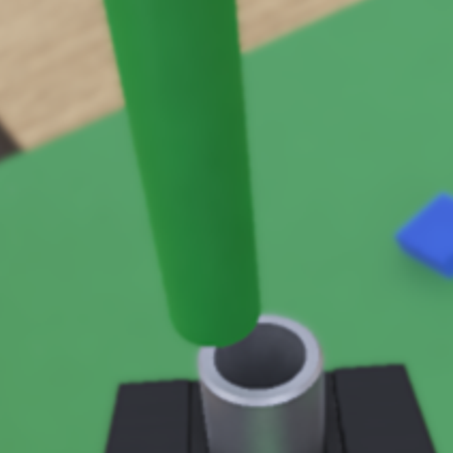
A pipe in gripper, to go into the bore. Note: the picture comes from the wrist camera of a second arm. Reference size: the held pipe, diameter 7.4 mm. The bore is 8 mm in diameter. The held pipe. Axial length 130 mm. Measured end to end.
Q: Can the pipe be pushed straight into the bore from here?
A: Not yet. Tilt the pipe's rear end 10.7 degrees farther from the camera, pivoting on its tip. Shift the pipe 0.0033 m right and 0.0012 m farther from the camera. Then slide it straight in.

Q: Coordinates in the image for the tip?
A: (215, 309)

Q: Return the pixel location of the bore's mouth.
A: (260, 355)

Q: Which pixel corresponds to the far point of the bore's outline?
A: (256, 322)

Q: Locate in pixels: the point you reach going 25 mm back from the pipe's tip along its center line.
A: (178, 53)

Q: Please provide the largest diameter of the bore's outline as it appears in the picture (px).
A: 94 px

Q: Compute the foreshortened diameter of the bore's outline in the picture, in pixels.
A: 67 px

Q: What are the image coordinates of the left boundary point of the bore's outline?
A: (213, 359)

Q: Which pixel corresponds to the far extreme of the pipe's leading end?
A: (212, 272)

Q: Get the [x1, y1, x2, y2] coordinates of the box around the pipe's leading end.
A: [169, 272, 261, 347]

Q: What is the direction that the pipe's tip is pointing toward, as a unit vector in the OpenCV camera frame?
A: [0.05, 0.46, 0.89]

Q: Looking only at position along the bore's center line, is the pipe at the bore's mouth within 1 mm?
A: no

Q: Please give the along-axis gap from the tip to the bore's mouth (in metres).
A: 0.0069 m

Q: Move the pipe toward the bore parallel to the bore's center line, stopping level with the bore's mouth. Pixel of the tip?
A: (221, 369)

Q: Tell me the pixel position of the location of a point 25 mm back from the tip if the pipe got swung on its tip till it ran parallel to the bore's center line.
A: (181, 5)

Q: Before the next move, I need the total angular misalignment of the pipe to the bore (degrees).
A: 10.7 degrees
